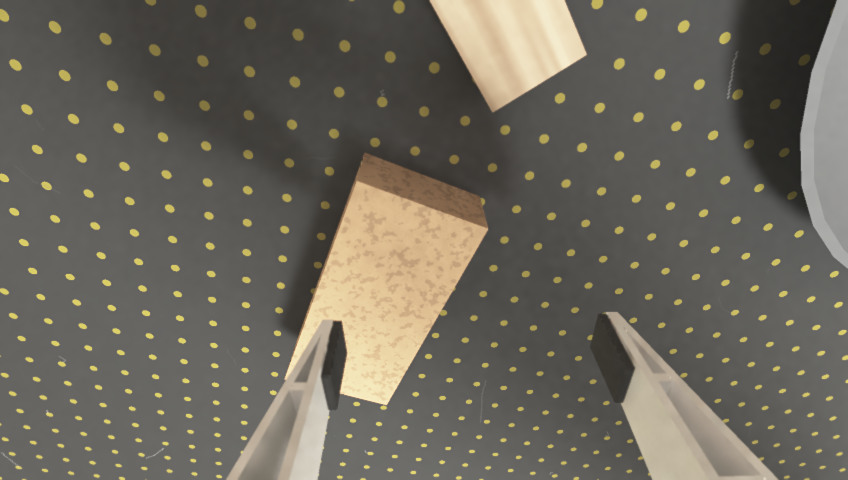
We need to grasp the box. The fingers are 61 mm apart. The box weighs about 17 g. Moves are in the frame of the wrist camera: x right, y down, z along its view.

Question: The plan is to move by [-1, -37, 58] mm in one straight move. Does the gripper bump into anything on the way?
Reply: Yes.

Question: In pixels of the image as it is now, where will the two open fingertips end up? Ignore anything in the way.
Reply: [370, 204] and [531, 199]

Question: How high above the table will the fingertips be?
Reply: -19 mm
